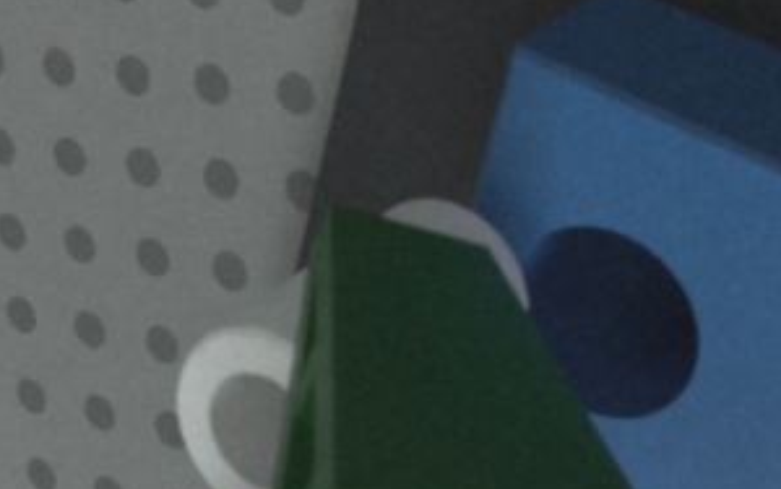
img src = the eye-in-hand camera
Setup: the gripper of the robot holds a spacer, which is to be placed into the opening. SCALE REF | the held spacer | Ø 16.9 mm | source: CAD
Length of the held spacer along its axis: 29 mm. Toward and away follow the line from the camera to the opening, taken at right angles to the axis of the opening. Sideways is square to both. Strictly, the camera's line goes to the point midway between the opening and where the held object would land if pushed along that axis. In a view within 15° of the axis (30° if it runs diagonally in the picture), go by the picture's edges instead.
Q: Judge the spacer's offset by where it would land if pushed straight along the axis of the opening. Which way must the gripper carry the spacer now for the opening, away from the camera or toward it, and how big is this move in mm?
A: Toward the camera, 7.8 mm.
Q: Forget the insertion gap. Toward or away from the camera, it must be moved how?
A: Toward the camera
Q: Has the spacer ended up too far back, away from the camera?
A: Yes
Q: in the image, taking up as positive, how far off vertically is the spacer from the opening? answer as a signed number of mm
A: +11.5 mm
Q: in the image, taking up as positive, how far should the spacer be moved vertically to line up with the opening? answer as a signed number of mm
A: -11.5 mm
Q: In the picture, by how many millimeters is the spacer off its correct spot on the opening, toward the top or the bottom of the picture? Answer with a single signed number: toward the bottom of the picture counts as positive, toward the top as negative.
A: -11.5 mm
